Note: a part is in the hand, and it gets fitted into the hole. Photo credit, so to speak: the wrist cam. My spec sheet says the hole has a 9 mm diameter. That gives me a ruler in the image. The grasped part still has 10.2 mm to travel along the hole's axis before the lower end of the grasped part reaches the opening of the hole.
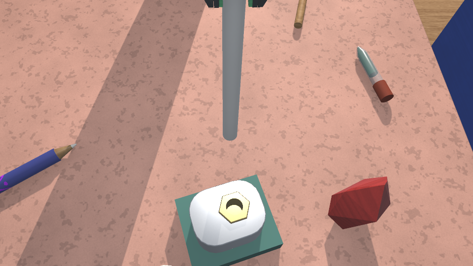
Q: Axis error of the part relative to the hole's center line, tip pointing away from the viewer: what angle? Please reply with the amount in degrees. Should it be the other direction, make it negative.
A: -2
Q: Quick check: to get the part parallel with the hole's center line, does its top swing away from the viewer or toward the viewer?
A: Toward
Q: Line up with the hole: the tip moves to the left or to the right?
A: Right
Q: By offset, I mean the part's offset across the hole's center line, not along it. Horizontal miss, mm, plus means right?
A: -3.4 mm
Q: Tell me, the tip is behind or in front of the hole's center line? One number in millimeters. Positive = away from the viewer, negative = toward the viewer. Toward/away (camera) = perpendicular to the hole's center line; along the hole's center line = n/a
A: 37.6
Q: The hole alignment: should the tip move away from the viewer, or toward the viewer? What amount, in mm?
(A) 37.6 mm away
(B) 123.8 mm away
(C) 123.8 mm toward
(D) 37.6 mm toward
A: D
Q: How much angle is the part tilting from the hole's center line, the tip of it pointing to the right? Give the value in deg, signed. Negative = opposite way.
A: -1
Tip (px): (229, 134)
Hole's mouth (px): (234, 206)
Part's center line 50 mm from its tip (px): (231, 76)
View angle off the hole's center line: 17°
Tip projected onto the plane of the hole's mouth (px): (229, 142)
